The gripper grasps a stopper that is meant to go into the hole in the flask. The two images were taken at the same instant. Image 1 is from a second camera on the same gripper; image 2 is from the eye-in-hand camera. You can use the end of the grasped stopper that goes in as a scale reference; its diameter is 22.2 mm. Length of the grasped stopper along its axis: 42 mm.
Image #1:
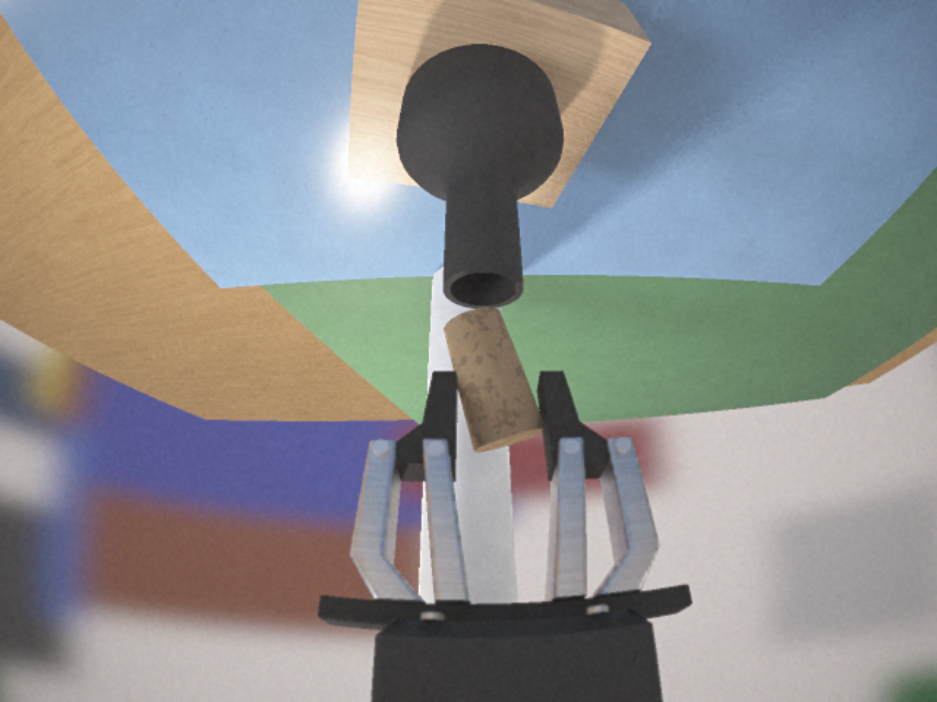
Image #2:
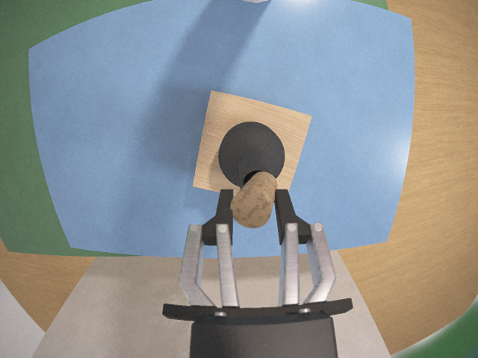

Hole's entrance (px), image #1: (483, 290)
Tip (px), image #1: (472, 322)
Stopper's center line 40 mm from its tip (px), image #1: (508, 435)
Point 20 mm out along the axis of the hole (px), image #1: (483, 343)
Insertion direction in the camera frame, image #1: [0.00, -0.92, 0.38]
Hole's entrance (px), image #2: (257, 184)
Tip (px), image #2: (263, 185)
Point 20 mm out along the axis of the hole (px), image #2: (259, 195)
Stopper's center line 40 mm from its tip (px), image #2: (251, 208)
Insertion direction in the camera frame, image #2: [0.00, -0.36, 0.93]
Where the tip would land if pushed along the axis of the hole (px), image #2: (262, 179)
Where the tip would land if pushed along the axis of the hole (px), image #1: (472, 295)
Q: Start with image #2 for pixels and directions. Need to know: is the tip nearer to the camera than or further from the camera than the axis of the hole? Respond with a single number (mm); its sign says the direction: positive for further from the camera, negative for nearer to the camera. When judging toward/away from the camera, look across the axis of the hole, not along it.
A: -2.6
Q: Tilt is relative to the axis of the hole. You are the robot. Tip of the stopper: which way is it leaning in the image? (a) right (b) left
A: a
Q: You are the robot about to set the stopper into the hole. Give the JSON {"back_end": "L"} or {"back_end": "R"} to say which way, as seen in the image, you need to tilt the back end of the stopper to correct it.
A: {"back_end": "R"}
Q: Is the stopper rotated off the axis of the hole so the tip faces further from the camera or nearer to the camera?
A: Further
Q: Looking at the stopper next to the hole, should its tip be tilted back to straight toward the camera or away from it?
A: Its tip should be tilted back toward the camera.
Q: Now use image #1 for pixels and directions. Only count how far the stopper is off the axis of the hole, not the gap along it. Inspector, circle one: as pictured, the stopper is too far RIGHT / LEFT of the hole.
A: Left
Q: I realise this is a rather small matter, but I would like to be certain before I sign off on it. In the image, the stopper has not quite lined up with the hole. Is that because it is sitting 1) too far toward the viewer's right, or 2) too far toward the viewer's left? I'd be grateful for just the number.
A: 2
